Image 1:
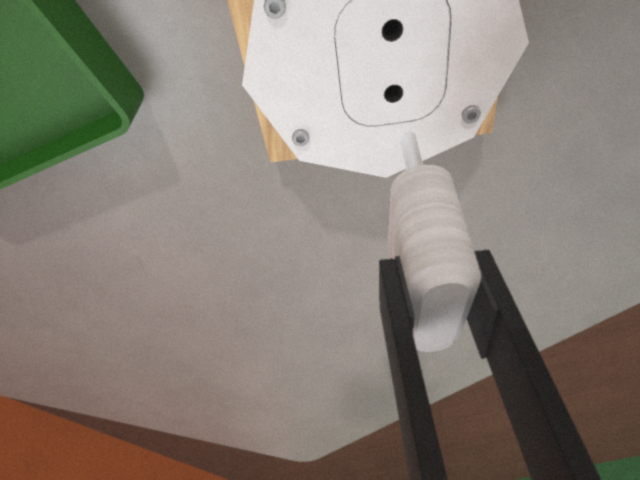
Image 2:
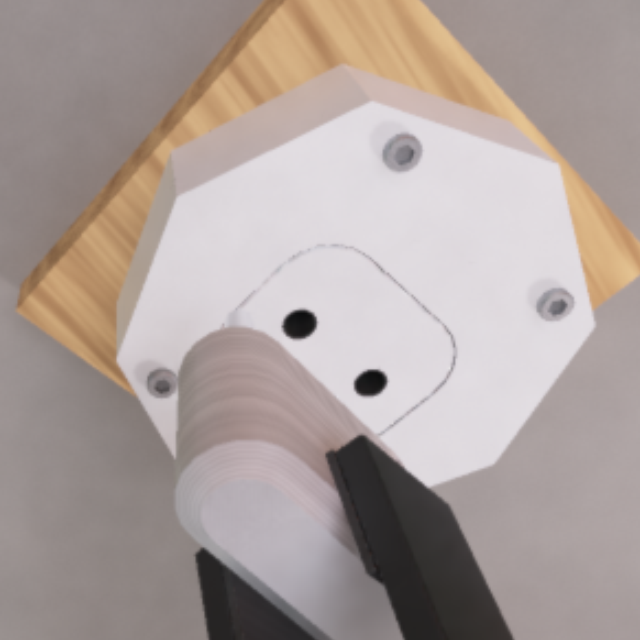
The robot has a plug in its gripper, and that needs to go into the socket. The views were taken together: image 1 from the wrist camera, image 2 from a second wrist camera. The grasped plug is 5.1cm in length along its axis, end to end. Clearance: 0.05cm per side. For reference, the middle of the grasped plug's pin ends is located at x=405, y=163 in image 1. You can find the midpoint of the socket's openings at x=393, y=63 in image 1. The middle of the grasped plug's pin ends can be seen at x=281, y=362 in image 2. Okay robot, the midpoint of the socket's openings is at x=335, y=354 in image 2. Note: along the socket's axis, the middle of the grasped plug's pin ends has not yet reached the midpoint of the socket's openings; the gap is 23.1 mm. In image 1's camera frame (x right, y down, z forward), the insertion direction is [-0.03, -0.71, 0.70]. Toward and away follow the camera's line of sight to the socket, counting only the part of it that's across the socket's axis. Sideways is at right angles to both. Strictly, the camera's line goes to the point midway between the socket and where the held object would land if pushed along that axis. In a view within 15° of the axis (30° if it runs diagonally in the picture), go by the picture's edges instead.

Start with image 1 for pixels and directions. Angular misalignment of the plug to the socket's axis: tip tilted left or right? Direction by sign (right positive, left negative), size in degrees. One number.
+3

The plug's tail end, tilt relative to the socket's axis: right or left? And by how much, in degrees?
Left, 3°

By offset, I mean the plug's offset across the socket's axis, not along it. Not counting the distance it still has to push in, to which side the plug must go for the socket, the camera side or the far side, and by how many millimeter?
To the camera side, 18.4 mm.

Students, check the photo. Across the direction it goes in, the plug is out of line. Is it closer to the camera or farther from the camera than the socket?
Farther

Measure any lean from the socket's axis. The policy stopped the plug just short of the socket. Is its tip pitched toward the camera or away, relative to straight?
Its tip is pitched toward the camera.

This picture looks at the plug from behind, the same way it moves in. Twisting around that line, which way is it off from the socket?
Clockwise.

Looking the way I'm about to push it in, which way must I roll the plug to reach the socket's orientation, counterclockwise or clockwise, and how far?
Counterclockwise, 3°.

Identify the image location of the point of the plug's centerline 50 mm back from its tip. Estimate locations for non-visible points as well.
x=438, y=319

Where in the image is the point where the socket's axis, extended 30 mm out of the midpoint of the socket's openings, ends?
x=410, y=116

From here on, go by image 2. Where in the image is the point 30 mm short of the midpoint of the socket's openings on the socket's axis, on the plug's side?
x=373, y=455

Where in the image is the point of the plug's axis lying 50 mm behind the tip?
x=320, y=576

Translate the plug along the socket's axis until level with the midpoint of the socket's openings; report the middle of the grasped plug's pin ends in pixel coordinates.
x=262, y=292

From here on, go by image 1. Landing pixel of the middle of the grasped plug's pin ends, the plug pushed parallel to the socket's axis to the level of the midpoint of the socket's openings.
x=393, y=121
